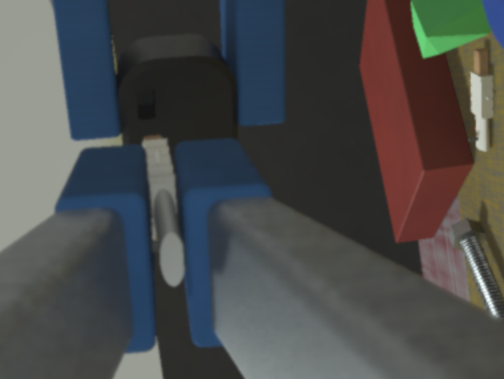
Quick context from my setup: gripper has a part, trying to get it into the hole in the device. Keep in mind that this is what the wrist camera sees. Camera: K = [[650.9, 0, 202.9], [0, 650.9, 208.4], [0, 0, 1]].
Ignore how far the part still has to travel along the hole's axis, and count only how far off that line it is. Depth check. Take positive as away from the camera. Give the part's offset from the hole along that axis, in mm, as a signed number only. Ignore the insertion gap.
+4
